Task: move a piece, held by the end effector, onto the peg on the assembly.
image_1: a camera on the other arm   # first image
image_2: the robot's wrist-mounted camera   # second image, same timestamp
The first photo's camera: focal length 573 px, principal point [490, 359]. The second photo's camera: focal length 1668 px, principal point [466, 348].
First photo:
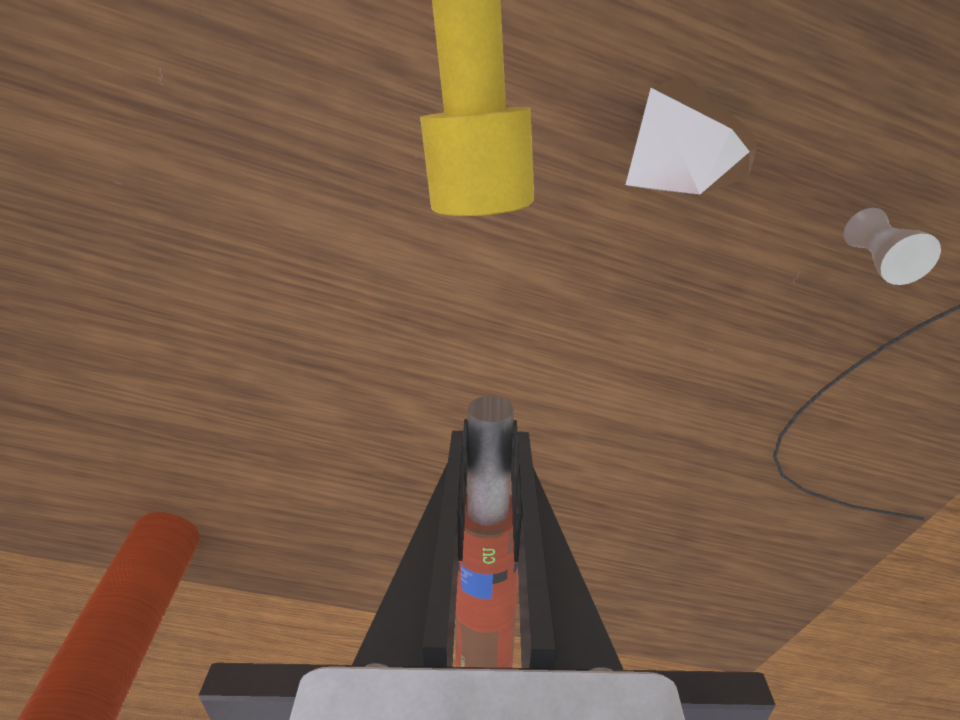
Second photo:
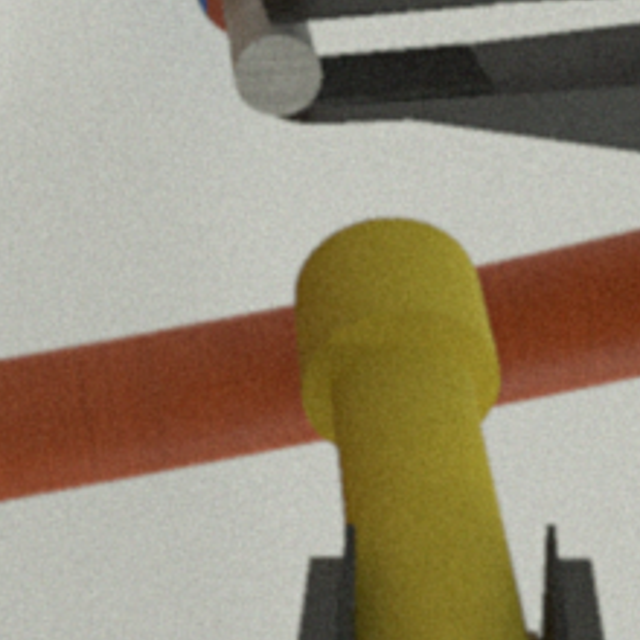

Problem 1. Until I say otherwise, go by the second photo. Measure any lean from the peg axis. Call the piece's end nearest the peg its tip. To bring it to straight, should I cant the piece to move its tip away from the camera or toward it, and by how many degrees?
Tip away from the camera, 5°
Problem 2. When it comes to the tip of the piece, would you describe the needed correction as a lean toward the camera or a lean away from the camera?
Away
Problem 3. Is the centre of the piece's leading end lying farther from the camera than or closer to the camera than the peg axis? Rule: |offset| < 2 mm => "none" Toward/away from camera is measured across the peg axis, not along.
farther
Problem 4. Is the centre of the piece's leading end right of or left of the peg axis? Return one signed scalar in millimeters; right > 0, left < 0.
6.8
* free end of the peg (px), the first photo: [490, 408]
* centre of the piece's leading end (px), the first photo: [482, 204]
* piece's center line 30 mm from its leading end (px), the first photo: [468, 30]
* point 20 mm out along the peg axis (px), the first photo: [492, 338]
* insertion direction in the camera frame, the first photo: [-0.02, 0.88, 0.48]
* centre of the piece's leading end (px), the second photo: [385, 291]
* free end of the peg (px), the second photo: [277, 76]
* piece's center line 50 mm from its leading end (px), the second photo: [441, 632]
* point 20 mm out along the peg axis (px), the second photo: [290, 141]
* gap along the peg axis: 53.3 mm
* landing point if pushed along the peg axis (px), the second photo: [332, 91]
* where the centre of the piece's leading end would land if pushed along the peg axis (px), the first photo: [479, 425]
